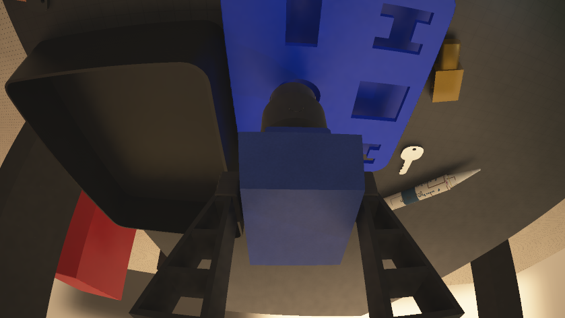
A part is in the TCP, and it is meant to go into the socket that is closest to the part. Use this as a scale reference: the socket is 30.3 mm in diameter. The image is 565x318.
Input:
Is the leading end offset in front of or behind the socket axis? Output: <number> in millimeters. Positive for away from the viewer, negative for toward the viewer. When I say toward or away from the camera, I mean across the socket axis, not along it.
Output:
-6
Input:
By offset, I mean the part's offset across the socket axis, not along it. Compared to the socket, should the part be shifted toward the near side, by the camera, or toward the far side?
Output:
Toward the far side, 6 mm.
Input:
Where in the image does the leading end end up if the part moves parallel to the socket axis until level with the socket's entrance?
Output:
(293, 89)
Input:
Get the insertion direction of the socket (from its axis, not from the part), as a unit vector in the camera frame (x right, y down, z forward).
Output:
[0.02, -0.84, 0.54]
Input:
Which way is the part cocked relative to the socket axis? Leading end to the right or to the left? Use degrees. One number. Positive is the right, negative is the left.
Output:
-3
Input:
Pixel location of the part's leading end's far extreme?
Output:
(292, 120)
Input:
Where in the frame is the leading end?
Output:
(292, 101)
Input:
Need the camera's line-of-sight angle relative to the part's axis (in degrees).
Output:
31 degrees
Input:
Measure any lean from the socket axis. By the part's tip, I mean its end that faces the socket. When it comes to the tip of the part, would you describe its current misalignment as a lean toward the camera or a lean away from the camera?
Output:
Away
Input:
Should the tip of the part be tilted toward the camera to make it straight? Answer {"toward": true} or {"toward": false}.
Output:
{"toward": true}
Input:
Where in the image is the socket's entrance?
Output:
(297, 96)
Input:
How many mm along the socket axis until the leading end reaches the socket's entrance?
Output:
12 mm
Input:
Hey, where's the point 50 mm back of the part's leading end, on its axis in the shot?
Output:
(295, 153)
